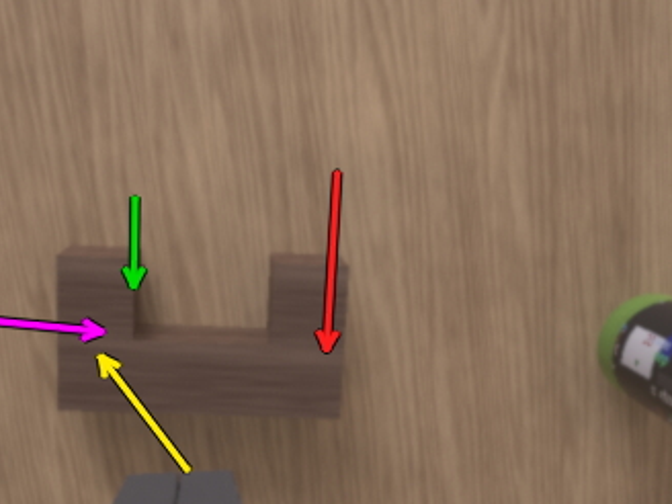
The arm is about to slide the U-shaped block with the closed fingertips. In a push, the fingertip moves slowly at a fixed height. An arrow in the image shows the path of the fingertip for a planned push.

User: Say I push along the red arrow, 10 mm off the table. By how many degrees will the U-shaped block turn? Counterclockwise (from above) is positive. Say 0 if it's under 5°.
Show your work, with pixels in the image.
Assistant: The push goes from [337, 173] to [326, 349].
In the image, it goes mostly down.
The center of mass is at [202, 342].
The push's line passes right of the center of mass.
Pushing down, right of the center of mass, turns it clockwise.
Answer: -35
